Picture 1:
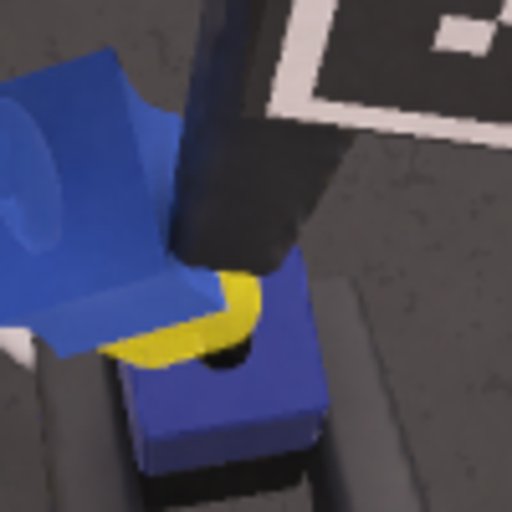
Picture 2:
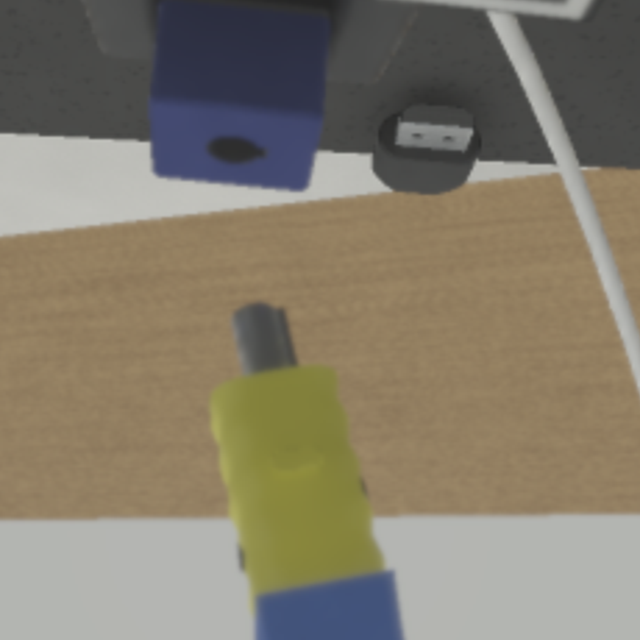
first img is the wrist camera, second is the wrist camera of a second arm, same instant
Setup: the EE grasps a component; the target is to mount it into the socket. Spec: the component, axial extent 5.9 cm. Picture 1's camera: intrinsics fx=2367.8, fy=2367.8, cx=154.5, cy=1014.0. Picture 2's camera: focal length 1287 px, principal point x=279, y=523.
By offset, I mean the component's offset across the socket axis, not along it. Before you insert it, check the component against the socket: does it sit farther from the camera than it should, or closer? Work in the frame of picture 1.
Closer
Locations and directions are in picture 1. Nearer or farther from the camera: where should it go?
farther
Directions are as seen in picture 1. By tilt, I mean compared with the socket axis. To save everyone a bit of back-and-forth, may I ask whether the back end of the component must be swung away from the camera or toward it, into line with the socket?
Away
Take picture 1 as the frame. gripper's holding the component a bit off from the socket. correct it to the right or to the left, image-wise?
to the right
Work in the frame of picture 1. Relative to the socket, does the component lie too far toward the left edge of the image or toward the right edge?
It lies too far toward the left edge.
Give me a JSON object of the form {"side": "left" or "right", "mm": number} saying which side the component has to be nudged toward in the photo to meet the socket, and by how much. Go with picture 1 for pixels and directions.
{"side": "right", "mm": 3}
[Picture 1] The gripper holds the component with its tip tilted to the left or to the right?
The tip is tilted to the right.
